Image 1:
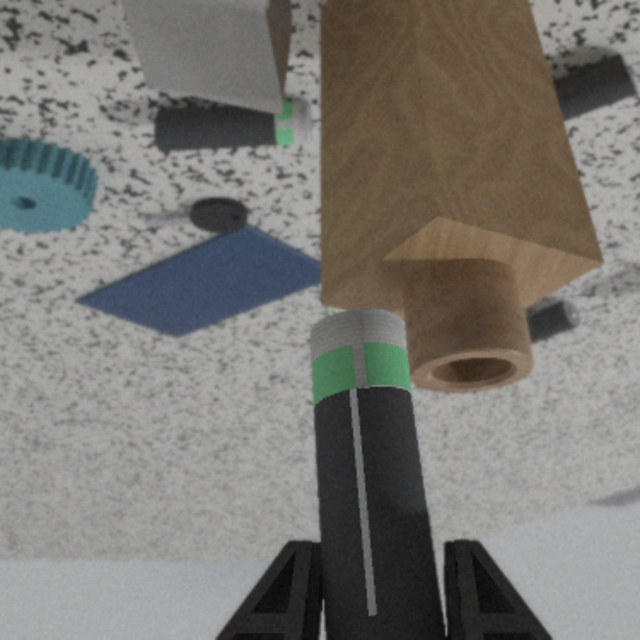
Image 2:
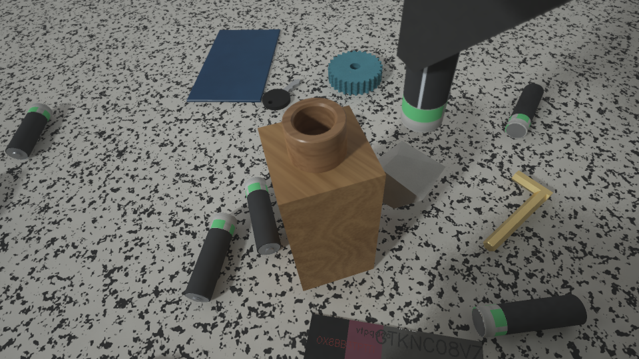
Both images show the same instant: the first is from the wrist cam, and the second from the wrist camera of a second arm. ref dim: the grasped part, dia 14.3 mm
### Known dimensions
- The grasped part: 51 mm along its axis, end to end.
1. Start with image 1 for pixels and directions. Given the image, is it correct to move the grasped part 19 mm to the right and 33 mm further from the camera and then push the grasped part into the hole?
Not yet. Tilt the grasped part's back end 4° to the left, pivoting on its tip. Then make that move, and guide it straight in.
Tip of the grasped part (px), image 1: (356, 326)
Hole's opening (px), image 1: (471, 373)
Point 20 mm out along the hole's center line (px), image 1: (489, 499)
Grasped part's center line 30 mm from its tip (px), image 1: (379, 568)
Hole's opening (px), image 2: (314, 118)
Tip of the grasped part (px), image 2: (421, 117)
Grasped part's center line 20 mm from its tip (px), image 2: (429, 71)
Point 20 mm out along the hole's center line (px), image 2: (309, 72)
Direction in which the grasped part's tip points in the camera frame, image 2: [0.09, 0.57, 0.82]
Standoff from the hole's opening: 2 mm
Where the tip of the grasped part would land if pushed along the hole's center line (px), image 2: (420, 121)
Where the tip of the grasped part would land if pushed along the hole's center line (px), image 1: (355, 313)
